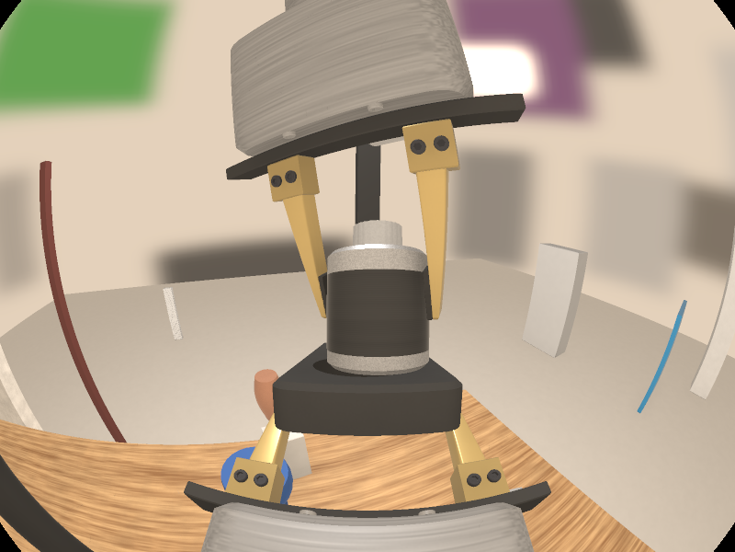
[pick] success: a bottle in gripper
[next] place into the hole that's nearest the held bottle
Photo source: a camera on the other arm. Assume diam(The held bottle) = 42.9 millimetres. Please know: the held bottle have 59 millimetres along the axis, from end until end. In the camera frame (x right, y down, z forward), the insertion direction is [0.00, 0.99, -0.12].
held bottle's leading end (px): (377, 364)
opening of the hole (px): (364, 364)
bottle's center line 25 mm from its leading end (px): (377, 306)
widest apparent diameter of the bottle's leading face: 92 px
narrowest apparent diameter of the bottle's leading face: 19 px
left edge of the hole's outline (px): (314, 363)
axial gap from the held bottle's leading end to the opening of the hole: 0.5 mm
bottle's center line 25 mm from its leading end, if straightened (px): (377, 306)
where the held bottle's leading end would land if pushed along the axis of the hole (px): (377, 365)
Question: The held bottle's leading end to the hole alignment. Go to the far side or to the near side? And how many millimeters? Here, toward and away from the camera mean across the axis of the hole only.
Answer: 2.0 mm to the far side
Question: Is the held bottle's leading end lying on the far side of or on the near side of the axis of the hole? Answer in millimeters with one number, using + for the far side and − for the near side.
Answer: -2.0
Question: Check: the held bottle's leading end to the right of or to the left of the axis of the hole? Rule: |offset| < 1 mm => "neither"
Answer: right
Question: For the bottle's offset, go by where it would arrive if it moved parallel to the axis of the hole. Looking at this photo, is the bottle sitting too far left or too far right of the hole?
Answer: It's sitting too far right.
